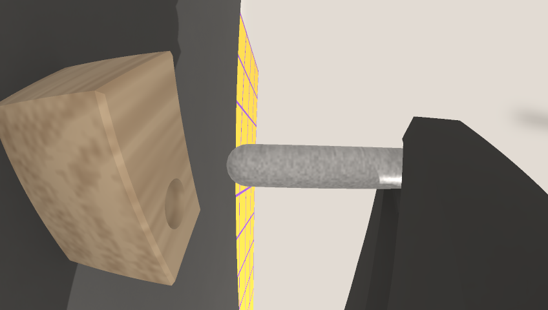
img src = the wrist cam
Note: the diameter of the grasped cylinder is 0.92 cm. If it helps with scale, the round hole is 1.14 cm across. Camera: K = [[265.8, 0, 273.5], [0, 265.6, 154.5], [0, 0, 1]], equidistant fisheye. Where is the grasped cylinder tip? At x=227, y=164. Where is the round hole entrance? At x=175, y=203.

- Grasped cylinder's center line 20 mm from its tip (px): x=320, y=167
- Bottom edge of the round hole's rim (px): x=175, y=229
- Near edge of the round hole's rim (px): x=164, y=205
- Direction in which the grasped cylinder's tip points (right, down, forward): [-1.00, -0.02, 0.05]
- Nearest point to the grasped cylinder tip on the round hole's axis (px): x=224, y=207
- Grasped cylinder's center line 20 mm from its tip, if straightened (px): x=320, y=167
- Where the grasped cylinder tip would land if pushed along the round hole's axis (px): x=179, y=162
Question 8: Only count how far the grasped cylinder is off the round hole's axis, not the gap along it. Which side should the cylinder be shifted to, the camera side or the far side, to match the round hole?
The camera side, 0.9 mm.
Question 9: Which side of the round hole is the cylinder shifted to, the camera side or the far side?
The far side, 0.9 mm.
